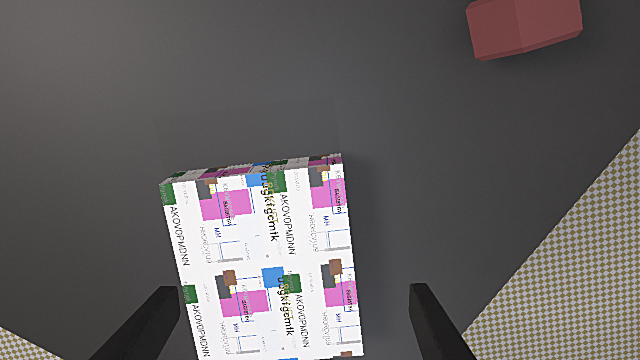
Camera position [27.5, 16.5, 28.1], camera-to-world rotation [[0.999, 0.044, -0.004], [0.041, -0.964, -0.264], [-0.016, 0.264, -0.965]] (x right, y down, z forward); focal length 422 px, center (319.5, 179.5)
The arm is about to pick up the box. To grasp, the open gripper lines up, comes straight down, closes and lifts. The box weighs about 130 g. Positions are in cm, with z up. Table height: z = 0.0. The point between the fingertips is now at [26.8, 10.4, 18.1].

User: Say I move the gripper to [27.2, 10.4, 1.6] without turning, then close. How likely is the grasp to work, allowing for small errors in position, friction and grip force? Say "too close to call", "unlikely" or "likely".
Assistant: unlikely
